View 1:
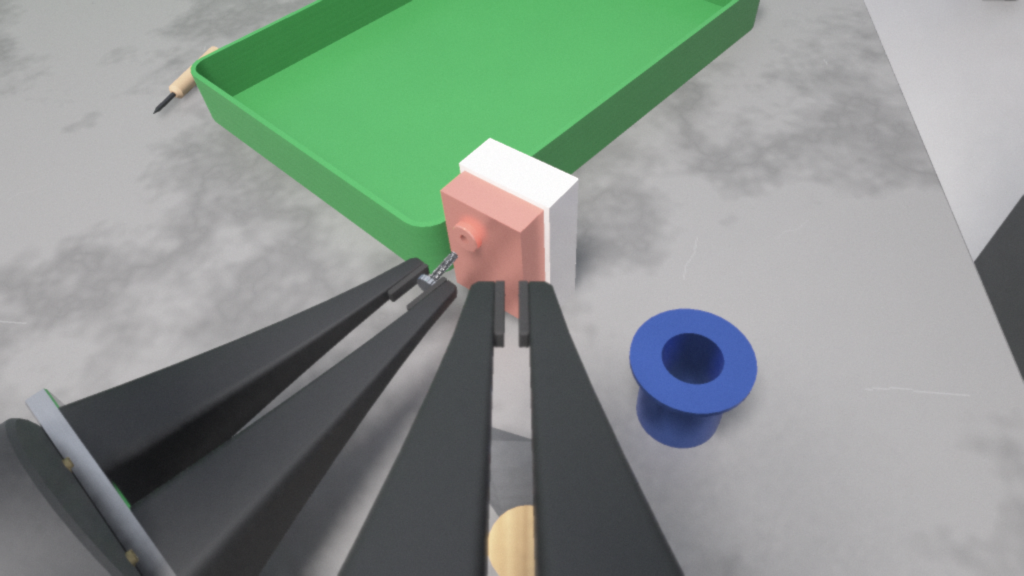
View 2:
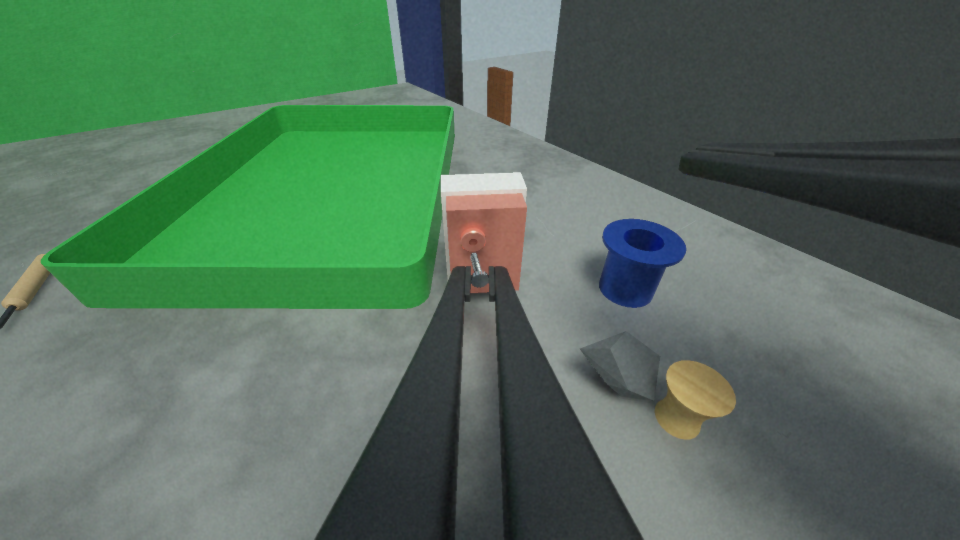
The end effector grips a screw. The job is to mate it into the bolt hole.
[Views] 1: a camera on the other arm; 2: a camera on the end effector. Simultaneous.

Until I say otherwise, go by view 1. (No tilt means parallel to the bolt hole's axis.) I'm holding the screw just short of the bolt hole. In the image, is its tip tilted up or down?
Up

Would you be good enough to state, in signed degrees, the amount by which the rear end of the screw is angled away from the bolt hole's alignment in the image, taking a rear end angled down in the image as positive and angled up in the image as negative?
+4°

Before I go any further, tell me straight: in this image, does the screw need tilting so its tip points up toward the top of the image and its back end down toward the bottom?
No

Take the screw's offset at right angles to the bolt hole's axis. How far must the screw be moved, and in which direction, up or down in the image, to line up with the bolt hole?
1.6 mm up

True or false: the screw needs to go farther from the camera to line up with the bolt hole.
False

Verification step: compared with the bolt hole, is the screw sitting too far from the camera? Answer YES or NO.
YES

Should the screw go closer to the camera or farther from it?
Closer

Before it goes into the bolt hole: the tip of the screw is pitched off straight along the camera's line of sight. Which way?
Away from the lens

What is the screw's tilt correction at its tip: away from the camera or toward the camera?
The tip needs 3° toward the camera.
